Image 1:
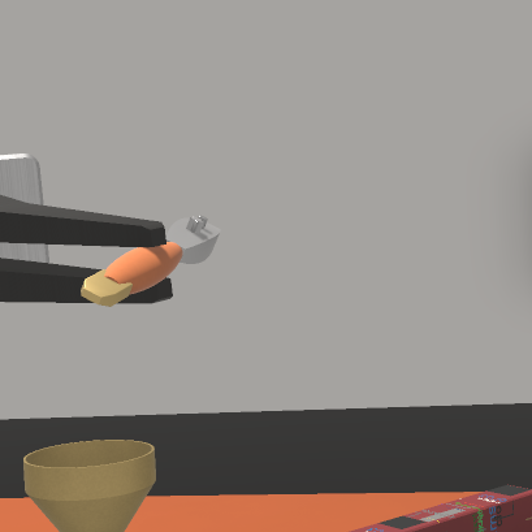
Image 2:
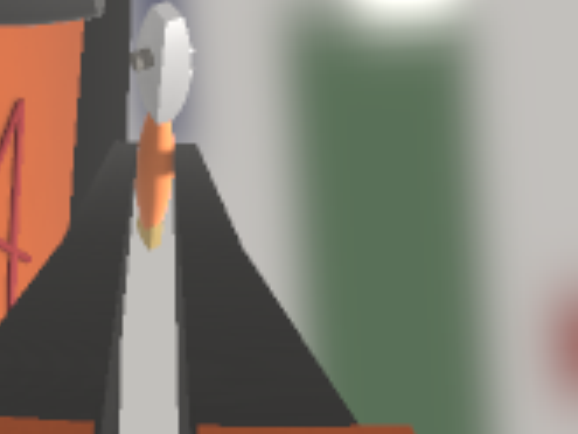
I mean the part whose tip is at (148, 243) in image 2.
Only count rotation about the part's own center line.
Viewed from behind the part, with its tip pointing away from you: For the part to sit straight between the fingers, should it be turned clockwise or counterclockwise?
clockwise
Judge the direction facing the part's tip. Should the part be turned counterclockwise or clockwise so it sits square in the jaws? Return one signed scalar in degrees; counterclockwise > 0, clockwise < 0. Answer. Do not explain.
30
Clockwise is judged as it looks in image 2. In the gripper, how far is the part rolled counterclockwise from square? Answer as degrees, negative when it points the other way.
30
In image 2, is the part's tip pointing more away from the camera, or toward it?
away
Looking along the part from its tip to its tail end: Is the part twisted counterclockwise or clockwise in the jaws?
clockwise
